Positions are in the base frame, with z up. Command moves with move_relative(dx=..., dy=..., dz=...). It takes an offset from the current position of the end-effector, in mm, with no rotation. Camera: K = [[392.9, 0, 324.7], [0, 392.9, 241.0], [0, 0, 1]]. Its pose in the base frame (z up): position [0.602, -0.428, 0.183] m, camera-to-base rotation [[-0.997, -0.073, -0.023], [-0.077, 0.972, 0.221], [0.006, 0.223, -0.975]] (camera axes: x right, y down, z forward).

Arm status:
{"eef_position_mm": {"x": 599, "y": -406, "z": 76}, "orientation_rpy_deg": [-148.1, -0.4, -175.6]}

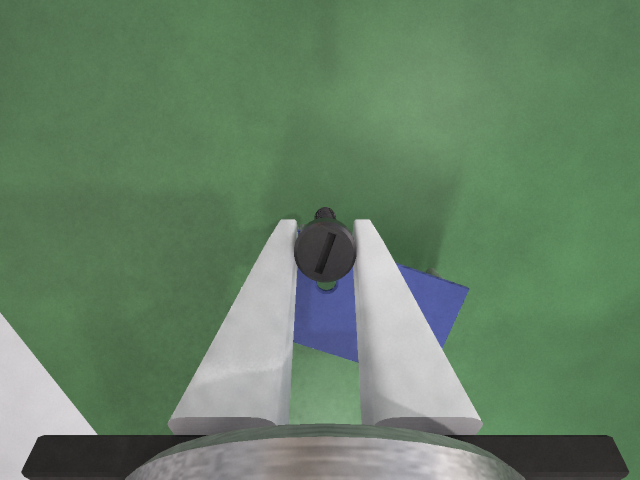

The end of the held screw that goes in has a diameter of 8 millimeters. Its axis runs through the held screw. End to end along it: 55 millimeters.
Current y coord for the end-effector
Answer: -406 mm

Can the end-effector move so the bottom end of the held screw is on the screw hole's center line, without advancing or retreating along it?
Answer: move_relative(dx=-3, dy=29, dz=0)
